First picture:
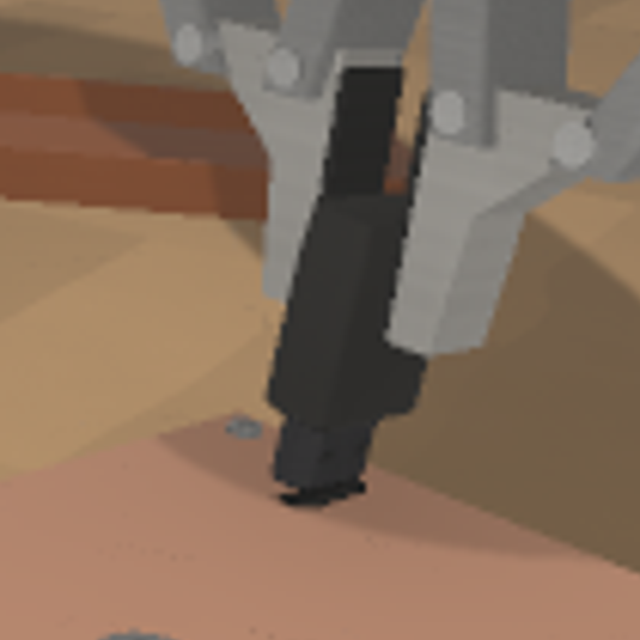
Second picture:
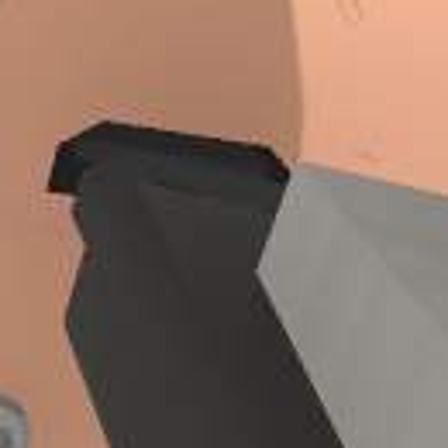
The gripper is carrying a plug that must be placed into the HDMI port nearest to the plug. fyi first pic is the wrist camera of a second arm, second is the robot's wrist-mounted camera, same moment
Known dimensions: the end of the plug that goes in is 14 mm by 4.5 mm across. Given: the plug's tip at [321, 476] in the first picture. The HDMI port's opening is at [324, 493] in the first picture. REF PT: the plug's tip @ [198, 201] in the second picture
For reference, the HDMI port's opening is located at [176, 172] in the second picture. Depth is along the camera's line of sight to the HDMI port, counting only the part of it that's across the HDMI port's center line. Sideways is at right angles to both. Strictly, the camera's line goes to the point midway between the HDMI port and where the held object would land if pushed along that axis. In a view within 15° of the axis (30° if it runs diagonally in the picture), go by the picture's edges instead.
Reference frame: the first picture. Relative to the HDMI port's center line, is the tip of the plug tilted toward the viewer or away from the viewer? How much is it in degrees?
away, 1 deg
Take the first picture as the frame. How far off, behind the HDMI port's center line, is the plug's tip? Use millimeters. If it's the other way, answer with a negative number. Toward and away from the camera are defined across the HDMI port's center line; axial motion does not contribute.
0
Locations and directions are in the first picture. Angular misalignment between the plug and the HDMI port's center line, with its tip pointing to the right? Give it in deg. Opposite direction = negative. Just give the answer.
-5
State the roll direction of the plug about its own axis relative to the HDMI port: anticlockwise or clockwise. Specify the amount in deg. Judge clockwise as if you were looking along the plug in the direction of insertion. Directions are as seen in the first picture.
clockwise, 3 deg
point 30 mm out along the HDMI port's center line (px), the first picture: [364, 253]
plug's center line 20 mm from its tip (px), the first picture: [361, 321]
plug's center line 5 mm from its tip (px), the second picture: [226, 250]
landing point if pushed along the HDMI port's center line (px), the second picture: [186, 179]
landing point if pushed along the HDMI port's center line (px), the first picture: [319, 493]
